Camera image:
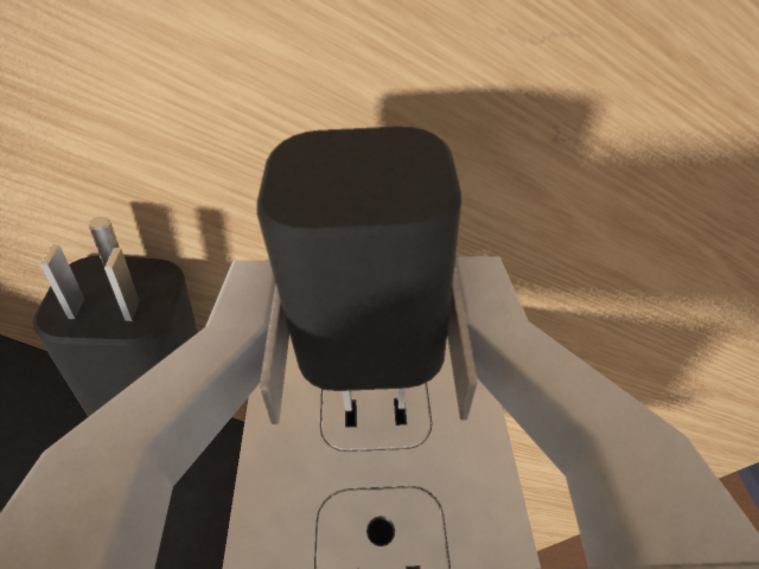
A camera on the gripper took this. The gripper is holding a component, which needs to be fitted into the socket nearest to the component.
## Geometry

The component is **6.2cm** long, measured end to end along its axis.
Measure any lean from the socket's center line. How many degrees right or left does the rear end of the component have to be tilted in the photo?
2° right.
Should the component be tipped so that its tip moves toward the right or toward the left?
Its tip should move toward the left.
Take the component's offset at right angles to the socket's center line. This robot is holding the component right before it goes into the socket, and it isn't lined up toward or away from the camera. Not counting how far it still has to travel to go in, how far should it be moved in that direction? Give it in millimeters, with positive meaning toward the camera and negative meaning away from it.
-1.1 mm
